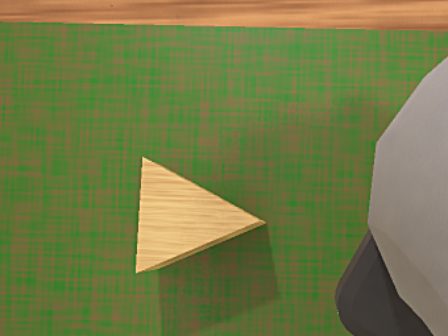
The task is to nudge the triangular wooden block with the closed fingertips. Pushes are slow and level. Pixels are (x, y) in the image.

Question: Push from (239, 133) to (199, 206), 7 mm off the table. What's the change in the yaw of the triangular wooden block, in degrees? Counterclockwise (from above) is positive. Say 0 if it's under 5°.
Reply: 0

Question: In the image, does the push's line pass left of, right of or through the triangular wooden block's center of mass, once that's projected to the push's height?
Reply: Through it

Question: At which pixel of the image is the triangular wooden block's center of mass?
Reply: (188, 218)

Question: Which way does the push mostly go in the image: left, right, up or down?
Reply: down
